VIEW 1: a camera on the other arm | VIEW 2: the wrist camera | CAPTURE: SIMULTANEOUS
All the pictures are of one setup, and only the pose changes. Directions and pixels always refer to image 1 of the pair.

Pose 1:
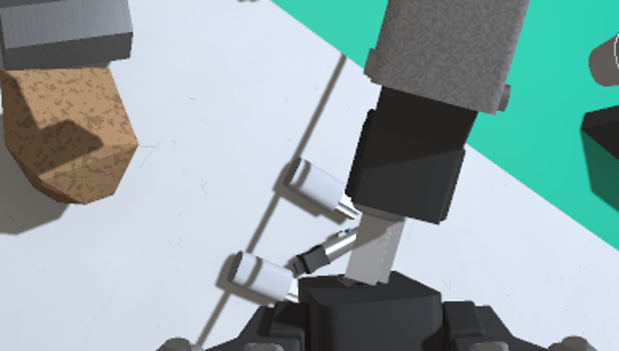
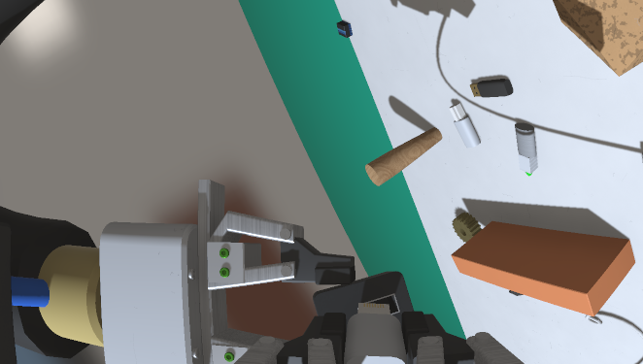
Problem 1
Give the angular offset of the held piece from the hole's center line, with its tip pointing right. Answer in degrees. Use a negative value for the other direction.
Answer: -18
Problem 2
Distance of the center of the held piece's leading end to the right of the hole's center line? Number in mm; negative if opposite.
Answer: 0.8
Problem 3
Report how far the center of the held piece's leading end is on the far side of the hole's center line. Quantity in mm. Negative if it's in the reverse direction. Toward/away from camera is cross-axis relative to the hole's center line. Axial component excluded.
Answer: -3.9
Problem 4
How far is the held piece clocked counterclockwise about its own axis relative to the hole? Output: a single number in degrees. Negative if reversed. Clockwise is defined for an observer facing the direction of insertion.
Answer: -19
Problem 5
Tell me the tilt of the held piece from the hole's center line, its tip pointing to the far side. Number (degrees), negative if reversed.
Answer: 10

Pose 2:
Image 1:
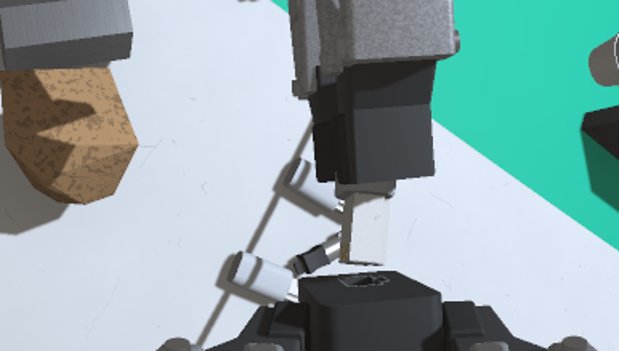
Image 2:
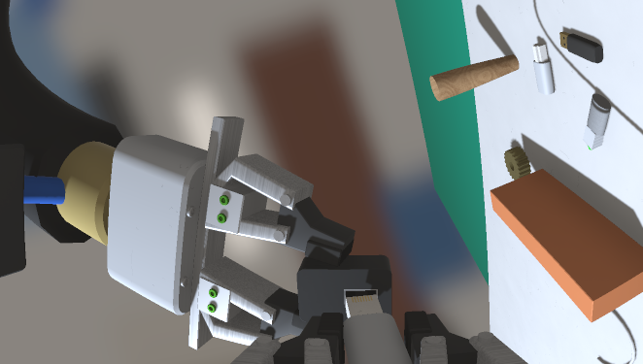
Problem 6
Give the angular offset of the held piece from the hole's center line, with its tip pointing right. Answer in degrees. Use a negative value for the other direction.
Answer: -8
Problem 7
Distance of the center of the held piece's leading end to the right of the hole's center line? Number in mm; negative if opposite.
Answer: 0.0
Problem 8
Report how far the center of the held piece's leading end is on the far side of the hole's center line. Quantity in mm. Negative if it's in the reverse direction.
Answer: 0.0
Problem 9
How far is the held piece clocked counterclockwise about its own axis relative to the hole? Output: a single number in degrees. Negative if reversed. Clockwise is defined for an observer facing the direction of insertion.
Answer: 0
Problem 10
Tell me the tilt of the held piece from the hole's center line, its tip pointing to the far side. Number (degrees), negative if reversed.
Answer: -12

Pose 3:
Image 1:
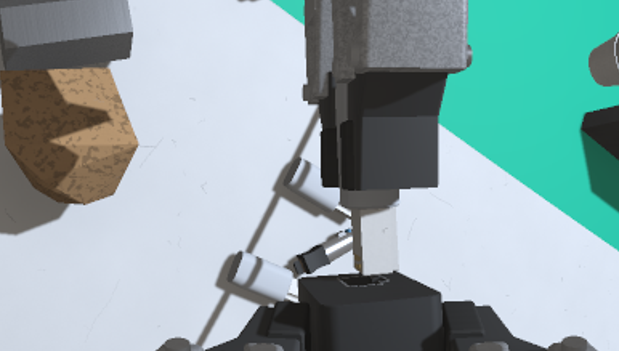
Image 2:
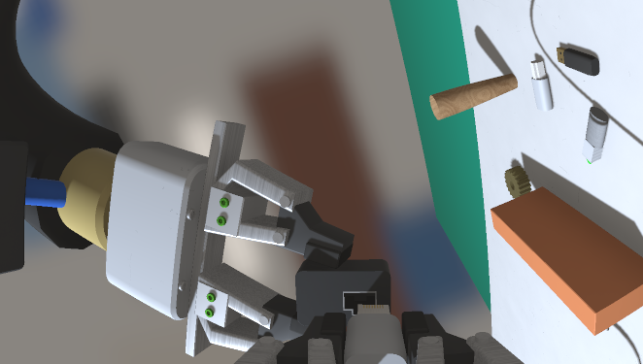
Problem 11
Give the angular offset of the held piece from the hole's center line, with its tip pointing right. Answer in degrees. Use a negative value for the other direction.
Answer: 0
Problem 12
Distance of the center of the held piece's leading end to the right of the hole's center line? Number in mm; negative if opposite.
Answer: 3.1
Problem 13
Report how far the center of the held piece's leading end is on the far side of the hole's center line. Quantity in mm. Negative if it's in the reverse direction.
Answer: 5.9
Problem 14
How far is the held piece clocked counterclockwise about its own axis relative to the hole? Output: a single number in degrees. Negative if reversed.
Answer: -2
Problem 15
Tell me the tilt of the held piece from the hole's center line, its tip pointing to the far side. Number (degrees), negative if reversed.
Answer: 0

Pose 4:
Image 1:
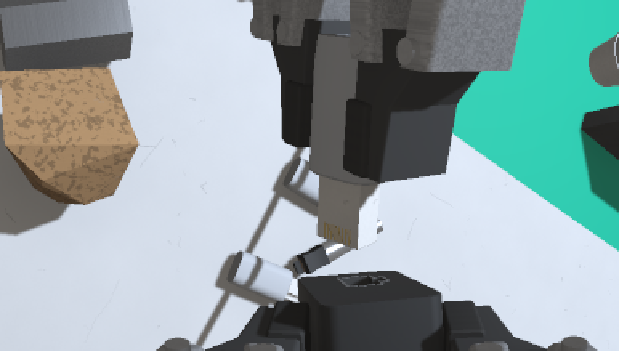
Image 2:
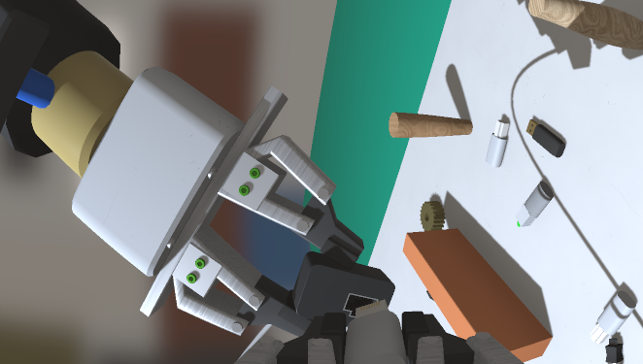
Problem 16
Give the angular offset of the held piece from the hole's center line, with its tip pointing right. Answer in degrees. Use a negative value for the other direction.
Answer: -6
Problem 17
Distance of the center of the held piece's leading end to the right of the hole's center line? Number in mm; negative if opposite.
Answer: -2.4
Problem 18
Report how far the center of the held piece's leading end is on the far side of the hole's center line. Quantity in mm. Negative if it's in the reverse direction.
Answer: 1.4
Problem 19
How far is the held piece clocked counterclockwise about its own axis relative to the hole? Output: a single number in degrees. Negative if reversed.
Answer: 39
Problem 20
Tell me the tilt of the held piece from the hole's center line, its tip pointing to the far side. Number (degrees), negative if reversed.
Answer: 15

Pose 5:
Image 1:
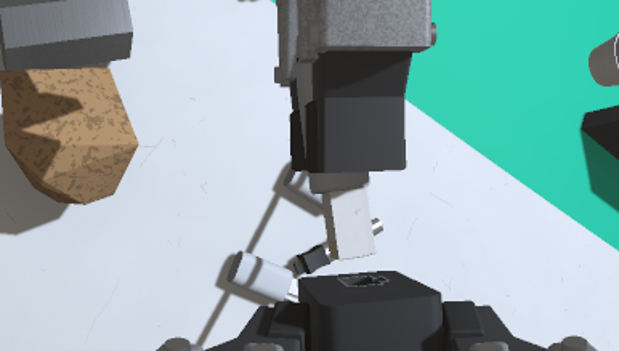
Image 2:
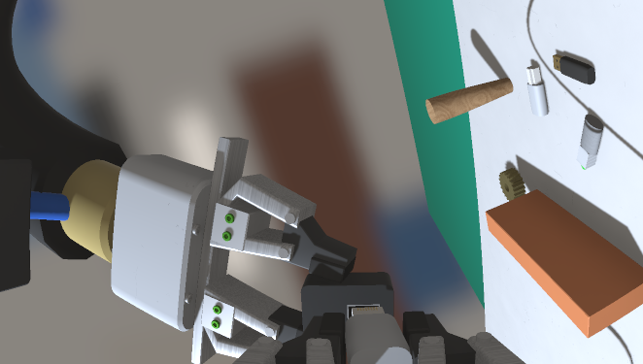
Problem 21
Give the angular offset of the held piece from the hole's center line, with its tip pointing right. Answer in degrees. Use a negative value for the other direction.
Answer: 5
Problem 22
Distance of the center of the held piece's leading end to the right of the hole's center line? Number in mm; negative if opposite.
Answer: -1.9
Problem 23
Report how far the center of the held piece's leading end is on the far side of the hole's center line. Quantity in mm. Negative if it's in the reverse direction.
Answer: 0.9
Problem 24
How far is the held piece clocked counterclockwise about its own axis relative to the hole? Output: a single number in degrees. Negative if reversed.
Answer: 0
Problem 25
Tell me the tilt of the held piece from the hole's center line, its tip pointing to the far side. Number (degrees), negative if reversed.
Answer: -3

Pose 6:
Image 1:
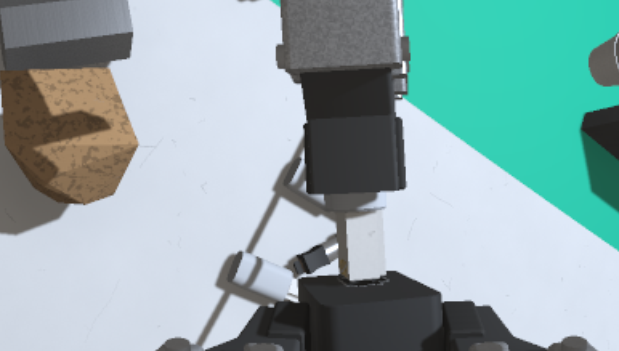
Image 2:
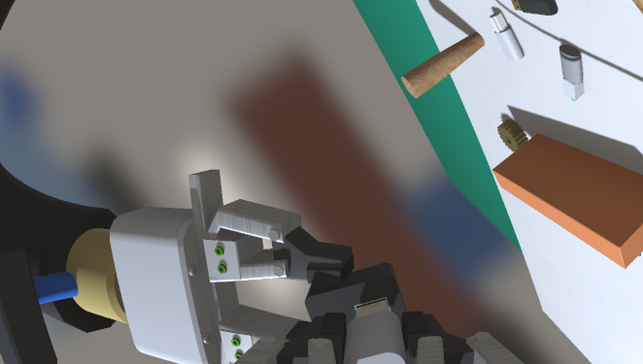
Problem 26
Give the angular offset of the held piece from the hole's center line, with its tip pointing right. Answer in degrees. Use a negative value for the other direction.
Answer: 0
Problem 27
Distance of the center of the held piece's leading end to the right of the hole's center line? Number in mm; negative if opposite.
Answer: 0.0
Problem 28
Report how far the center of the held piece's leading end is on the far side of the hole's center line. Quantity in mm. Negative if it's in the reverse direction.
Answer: 0.1
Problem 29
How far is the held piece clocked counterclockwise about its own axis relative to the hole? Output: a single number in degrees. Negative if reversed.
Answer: 0
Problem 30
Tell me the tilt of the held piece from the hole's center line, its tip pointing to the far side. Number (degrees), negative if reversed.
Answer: 0
